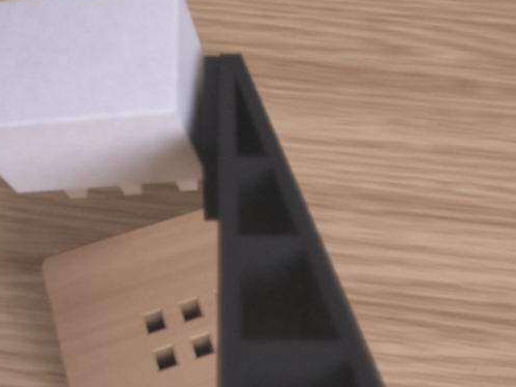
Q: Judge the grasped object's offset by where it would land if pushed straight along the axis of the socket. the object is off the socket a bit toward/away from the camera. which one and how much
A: away, 3 mm

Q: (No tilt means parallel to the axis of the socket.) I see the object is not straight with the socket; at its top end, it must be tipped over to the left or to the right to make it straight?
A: It must be tipped to the right.

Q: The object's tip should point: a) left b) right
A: a

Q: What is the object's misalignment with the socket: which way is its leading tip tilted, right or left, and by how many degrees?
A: Right, 9 degrees

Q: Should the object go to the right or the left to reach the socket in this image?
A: The right

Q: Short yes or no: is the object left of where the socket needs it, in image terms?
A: Yes

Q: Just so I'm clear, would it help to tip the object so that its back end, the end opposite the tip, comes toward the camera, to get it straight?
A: No

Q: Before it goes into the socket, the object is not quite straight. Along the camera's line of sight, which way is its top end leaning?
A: Toward the camera

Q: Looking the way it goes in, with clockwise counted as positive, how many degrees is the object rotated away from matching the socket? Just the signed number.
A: +19
